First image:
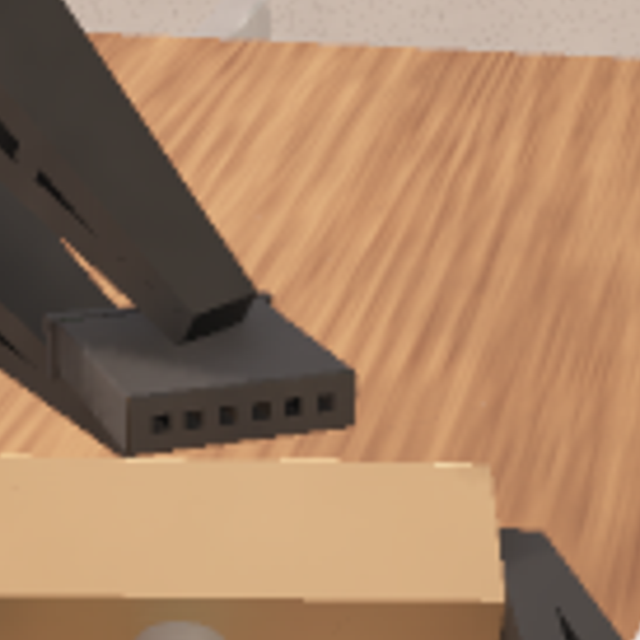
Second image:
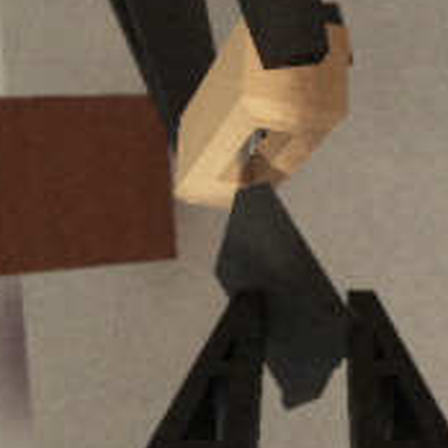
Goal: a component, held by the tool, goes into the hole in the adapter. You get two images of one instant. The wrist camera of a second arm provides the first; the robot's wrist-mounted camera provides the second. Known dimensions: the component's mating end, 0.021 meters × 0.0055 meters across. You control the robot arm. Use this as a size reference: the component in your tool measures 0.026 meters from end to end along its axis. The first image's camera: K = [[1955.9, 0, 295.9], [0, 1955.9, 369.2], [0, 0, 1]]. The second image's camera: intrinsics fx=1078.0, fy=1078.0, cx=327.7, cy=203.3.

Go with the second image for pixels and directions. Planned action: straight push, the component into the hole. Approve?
No. Tilt the component's tail end 29 degrees left and 14 degrees away from the camera, pivoting on its leading end. Turn it 3 degrees clockwise, as seen from its tail end. Shift the component 1.6 mm right and 4.4 mm towards the camera. Then guide it straight in.
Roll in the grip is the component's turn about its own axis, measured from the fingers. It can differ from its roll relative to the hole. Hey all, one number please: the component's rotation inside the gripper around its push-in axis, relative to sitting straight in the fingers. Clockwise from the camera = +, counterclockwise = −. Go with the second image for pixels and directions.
14°
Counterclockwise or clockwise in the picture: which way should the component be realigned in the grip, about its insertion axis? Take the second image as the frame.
counterclockwise
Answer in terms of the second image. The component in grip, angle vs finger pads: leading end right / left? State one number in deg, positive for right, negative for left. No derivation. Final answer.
-29
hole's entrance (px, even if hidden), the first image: [186, 498]
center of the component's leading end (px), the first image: [244, 413]
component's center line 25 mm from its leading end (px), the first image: [160, 333]
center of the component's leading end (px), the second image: [239, 227]
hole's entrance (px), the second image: [253, 158]
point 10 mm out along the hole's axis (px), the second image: [250, 220]
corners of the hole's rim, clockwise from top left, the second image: [256, 126], [297, 134], [252, 186], [215, 179]
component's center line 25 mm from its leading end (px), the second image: [319, 362]
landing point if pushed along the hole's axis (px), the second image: [242, 169]
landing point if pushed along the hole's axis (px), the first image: [243, 496]
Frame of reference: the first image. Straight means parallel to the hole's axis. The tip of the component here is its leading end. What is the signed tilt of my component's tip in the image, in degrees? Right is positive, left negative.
19°
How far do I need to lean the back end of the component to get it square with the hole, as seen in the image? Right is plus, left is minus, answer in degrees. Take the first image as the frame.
19°
